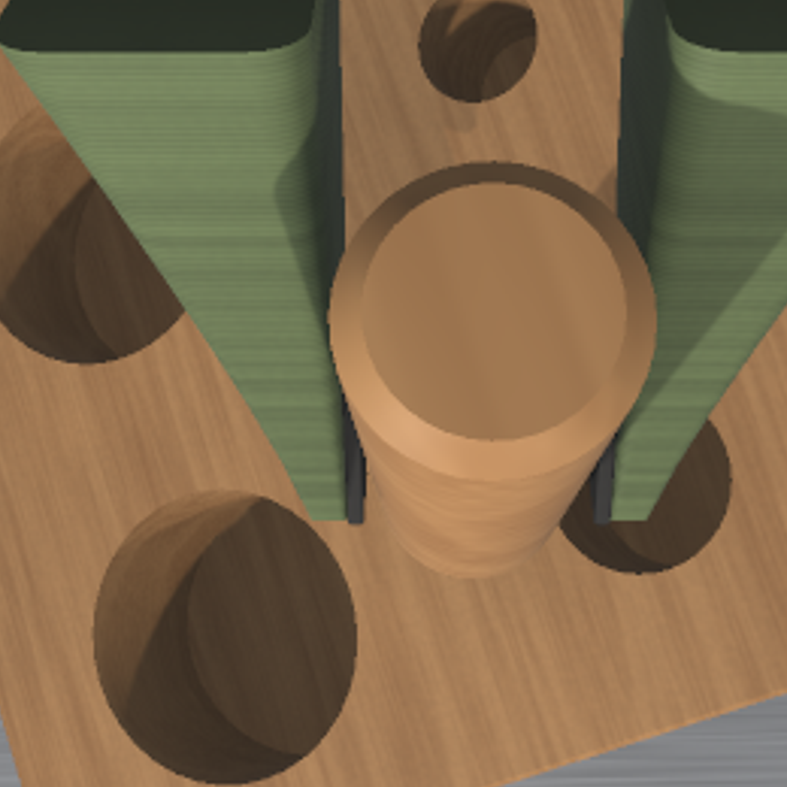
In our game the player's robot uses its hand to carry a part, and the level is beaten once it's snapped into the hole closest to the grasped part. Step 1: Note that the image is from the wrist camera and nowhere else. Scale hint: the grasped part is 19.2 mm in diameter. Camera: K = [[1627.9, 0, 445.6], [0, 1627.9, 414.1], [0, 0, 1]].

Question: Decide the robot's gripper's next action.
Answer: Swing the part's rear end 8° toward the bottom of the picture and 19° further from the camera, pivoting on its tip. Move the part 1.6 mm toward the top of the picture and 16.8 mm nearer to the camera. Then guide it straight in.
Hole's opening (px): (637,480)
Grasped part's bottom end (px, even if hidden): (471,488)
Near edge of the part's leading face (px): (543,494)
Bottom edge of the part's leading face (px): (469,560)
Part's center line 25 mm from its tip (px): (476,453)
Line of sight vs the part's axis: 7°
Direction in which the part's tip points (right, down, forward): [0.00, 0.17, 0.98]
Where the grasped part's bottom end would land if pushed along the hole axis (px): (485,489)
